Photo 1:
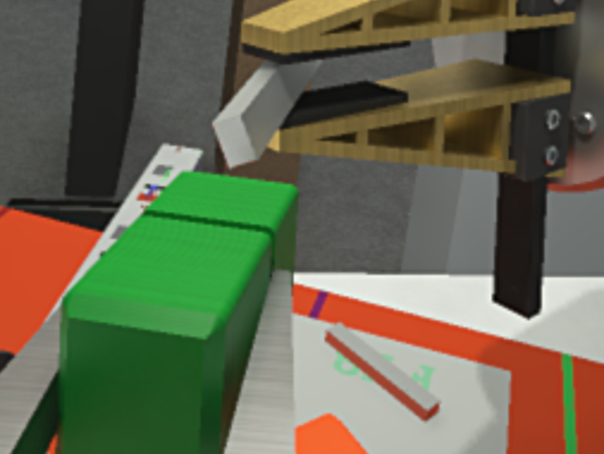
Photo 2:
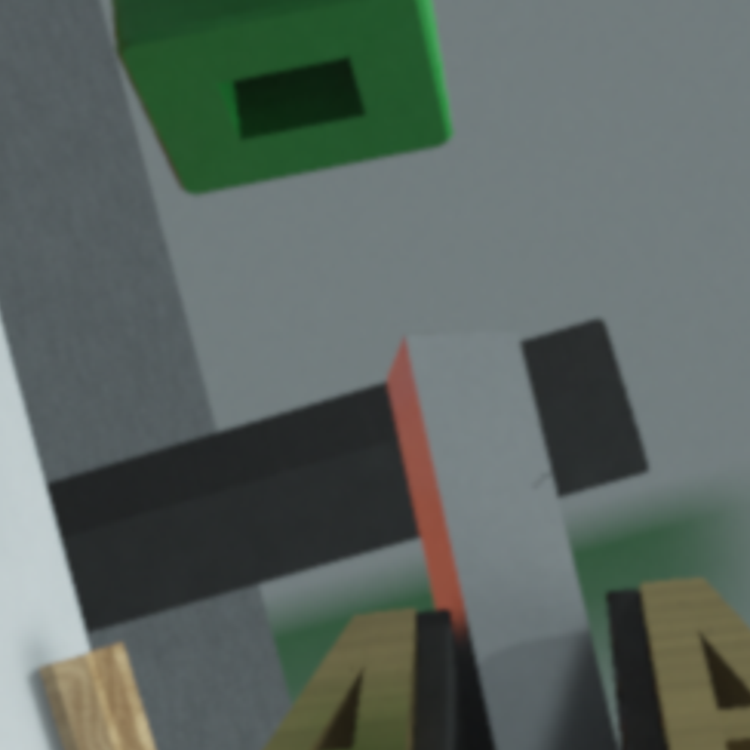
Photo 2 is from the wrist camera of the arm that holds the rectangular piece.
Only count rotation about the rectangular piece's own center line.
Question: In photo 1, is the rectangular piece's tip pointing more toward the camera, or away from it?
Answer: toward
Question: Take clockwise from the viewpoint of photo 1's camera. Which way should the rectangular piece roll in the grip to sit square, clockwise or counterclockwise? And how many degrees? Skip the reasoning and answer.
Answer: clockwise, 21°
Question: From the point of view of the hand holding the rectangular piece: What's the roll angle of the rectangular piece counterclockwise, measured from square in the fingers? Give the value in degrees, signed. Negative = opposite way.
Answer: -21
